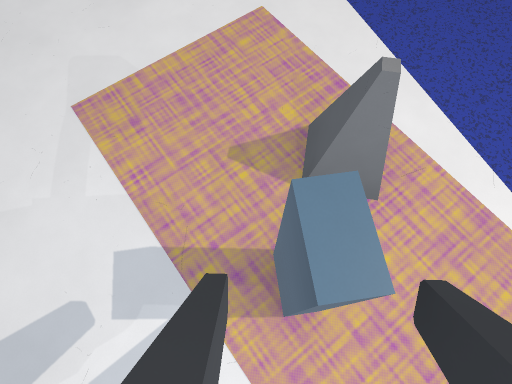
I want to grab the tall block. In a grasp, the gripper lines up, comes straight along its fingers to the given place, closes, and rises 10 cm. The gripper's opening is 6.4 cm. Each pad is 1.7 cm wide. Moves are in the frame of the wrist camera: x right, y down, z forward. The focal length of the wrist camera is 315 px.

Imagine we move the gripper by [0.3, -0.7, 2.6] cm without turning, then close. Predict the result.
It's held firmly, and lifts cleanly.
